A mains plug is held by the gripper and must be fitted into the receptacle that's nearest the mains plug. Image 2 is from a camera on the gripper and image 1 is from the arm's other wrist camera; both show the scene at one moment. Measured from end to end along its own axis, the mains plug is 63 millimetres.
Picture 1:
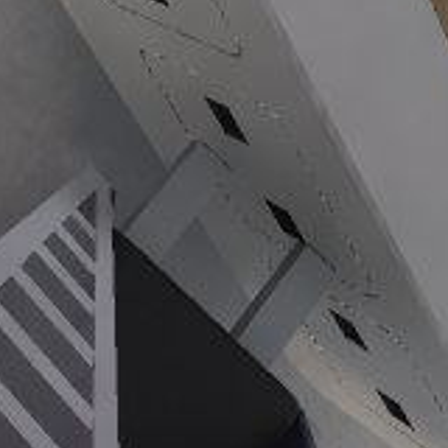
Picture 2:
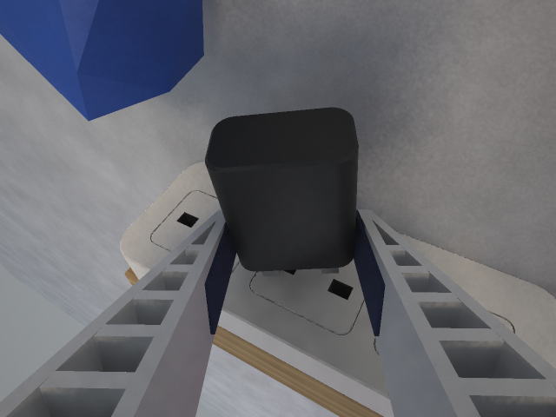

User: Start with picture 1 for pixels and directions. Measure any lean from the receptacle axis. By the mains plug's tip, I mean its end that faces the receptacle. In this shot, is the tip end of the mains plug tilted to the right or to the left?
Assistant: It's tilted to the left.
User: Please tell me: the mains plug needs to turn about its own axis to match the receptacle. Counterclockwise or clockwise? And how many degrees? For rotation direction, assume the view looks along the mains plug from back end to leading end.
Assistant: 27.3 deg clockwise
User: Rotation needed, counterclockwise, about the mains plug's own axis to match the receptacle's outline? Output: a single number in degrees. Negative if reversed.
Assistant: -27.3
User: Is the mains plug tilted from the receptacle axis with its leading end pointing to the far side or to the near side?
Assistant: near side
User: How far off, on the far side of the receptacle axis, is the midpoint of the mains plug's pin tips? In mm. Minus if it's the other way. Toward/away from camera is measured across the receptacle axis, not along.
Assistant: 3.1
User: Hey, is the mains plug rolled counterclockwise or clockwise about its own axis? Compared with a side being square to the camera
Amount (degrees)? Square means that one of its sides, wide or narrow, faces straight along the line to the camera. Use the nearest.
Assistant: 18.8 deg clockwise
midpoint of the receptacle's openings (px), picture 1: (256, 172)
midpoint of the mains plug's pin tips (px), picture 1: (266, 205)
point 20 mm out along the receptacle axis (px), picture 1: (159, 277)
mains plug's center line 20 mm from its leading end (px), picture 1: (177, 319)
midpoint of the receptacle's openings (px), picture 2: (313, 276)
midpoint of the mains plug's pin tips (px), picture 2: (300, 270)
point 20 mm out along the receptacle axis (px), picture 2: (315, 247)
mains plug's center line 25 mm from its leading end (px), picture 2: (294, 229)
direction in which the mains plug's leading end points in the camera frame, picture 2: [0.13, 0.67, 0.73]
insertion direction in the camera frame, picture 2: [0.03, 0.64, 0.77]
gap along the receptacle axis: 1.5 mm
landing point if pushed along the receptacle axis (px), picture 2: (300, 272)
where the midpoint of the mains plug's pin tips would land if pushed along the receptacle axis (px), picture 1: (273, 197)
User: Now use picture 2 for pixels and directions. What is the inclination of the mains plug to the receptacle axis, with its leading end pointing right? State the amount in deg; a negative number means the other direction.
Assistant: 5.6
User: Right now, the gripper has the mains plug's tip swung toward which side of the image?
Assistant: Right
